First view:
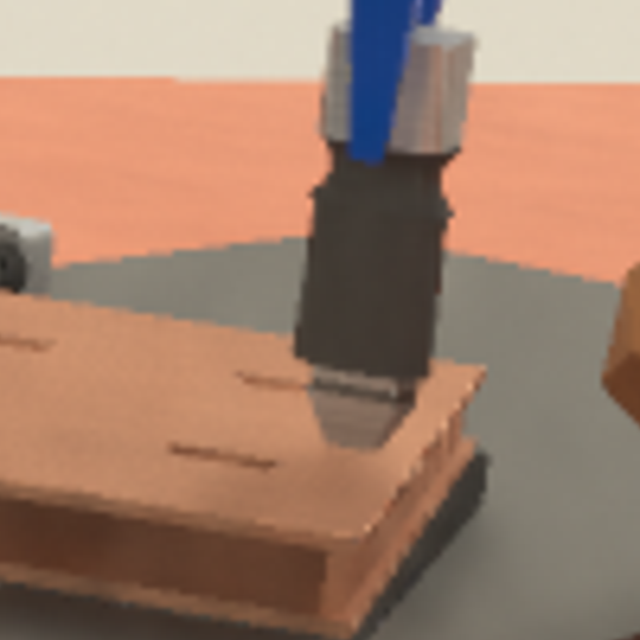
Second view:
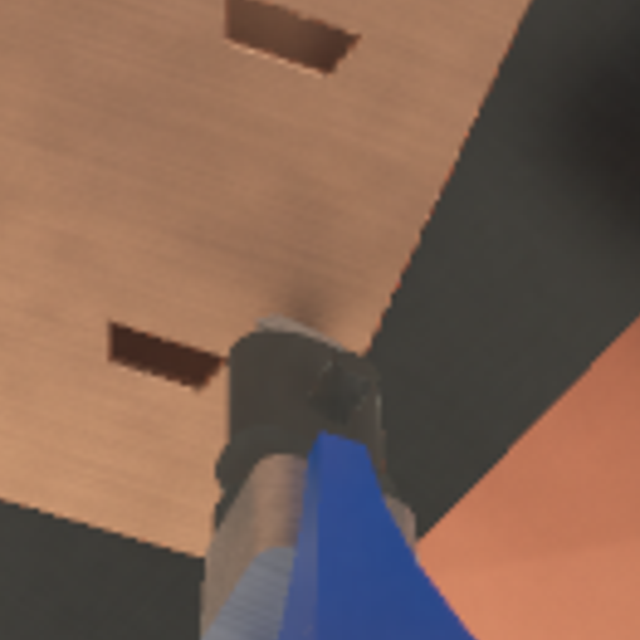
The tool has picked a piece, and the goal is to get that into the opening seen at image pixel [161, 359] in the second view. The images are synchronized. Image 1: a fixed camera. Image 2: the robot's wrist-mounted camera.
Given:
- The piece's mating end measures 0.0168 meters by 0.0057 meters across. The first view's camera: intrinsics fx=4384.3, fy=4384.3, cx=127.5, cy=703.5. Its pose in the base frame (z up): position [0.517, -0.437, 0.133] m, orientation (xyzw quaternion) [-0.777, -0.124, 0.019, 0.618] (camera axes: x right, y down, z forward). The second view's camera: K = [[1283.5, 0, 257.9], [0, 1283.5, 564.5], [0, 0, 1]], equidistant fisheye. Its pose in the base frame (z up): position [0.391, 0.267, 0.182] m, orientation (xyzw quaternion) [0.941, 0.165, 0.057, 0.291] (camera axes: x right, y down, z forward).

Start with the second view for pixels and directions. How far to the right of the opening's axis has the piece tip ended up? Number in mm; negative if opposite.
19.5
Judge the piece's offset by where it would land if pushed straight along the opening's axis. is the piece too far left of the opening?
no
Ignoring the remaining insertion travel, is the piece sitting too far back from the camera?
No.
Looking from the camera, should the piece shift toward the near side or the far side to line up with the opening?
Far side
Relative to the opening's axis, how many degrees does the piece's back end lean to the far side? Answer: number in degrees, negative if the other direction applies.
0
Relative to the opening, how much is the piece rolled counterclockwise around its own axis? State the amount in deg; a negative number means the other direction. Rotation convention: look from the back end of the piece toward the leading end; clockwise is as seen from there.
-7
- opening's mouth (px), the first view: (222, 456)
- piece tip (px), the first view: (350, 446)
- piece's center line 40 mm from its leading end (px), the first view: (384, 181)
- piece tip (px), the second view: (303, 335)
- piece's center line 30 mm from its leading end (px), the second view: (306, 454)
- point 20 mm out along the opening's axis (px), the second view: (149, 435)
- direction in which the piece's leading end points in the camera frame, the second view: [0.01, -0.62, 0.78]
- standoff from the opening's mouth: 1.8 mm
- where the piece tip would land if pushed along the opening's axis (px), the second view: (302, 329)
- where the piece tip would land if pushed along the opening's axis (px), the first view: (349, 457)
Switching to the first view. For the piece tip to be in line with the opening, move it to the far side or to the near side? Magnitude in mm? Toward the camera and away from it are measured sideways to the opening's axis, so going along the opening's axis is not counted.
near side, 8.6 mm
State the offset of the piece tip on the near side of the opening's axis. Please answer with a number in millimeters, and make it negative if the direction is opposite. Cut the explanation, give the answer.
-8.6
